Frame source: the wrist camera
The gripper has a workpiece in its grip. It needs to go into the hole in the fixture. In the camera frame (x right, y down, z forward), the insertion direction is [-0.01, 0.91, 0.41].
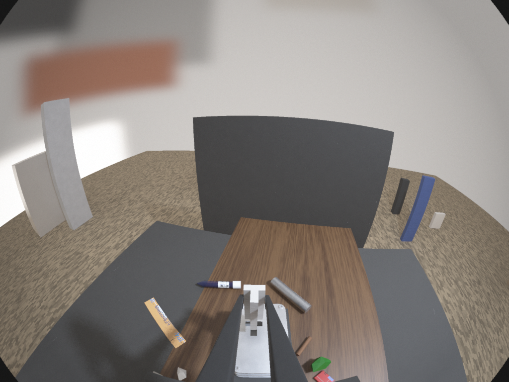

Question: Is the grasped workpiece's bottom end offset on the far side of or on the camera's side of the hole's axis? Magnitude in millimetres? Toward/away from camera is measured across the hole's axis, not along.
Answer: 0.1 mm to the camera's side
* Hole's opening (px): (253, 328)
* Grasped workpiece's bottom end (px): (253, 322)
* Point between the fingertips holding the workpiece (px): (254, 297)
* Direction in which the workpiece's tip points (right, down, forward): [-0.01, 0.91, 0.41]
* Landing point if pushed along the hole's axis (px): (253, 328)
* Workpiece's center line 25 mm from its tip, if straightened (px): (253, 311)
